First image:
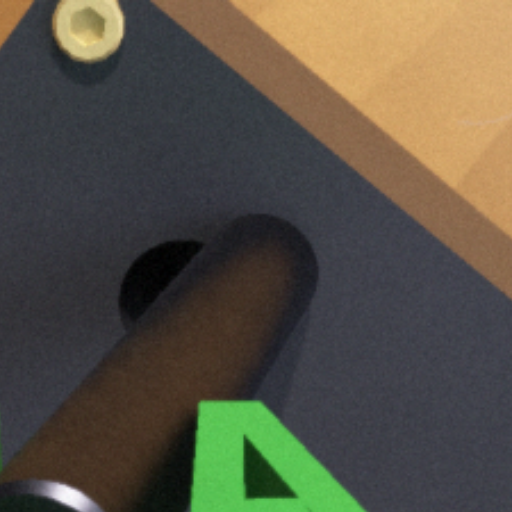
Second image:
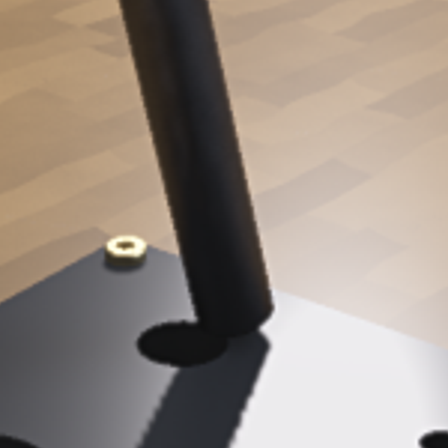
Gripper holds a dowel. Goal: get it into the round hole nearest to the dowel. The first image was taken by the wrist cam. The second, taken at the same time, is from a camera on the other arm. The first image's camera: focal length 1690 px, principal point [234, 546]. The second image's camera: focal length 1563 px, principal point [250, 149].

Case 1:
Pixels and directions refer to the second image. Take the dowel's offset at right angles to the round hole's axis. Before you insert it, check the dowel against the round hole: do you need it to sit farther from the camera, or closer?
Closer
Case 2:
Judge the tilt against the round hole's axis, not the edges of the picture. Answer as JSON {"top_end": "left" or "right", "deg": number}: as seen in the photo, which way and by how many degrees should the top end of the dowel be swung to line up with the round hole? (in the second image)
{"top_end": "right", "deg": 12}
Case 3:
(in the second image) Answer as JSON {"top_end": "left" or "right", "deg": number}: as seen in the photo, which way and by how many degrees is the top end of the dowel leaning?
{"top_end": "left", "deg": 12}
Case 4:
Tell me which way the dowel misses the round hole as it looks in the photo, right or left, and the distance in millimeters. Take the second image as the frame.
Right, 8.0 millimeters
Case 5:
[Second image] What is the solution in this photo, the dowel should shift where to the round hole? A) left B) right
A
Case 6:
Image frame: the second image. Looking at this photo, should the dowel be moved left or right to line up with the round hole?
It should be moved left.
